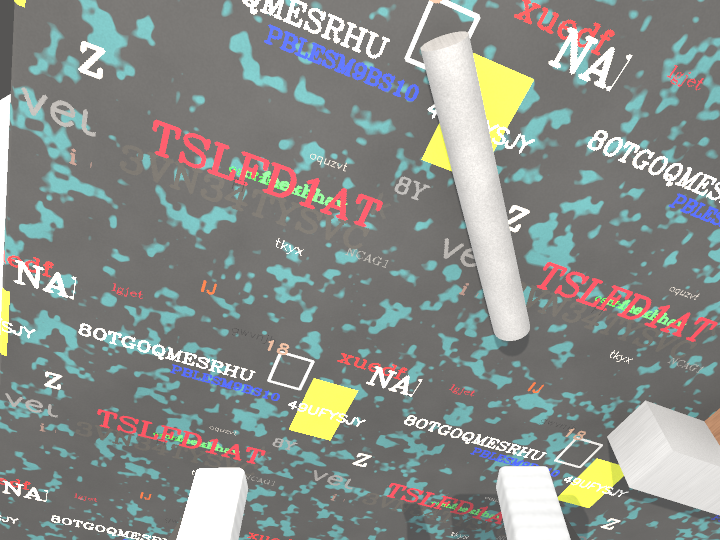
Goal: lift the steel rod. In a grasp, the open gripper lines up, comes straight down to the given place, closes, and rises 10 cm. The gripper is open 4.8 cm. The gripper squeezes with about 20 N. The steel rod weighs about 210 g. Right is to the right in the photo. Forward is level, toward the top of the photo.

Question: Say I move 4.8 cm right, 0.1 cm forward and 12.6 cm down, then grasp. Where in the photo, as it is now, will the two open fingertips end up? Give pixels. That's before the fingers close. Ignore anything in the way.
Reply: [431, 186] and [559, 184]

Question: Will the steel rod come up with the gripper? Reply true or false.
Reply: false

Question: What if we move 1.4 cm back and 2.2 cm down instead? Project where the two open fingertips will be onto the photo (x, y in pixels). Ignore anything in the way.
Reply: [269, 431] and [470, 429]

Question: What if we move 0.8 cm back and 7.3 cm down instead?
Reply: [291, 287] and [446, 285]

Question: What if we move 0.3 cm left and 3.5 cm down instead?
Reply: [257, 352] and [454, 351]

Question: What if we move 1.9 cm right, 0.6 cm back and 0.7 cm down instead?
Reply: [346, 465] and [578, 463]

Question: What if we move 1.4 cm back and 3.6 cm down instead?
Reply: [276, 389] and [462, 388]

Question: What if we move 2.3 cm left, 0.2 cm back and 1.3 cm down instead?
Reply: [151, 429] and [375, 427]
